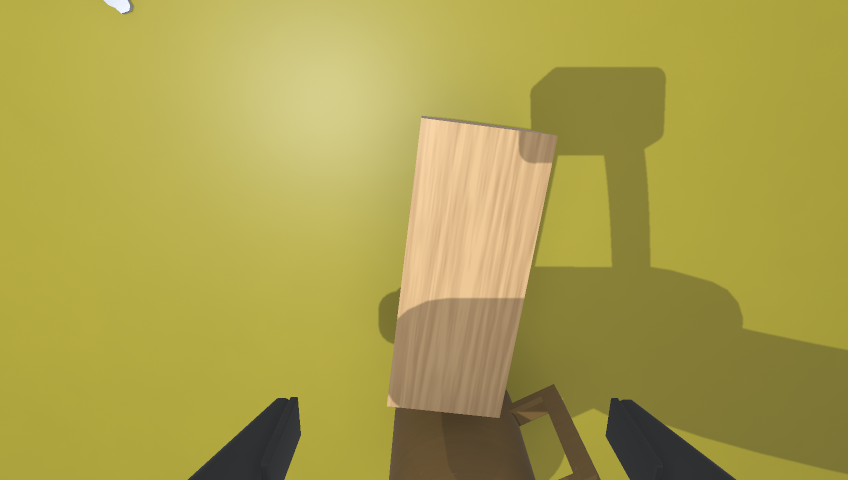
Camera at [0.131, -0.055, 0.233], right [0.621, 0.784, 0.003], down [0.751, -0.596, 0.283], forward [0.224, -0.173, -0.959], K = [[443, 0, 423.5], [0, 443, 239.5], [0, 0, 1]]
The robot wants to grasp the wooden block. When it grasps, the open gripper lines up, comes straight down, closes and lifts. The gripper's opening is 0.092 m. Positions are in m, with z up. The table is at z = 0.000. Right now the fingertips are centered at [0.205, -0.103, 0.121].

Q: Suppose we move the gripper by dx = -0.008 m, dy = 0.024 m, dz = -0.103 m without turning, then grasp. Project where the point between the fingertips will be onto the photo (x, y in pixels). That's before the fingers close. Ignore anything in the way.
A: [467, 245]

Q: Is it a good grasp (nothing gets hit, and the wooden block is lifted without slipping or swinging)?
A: Yes.
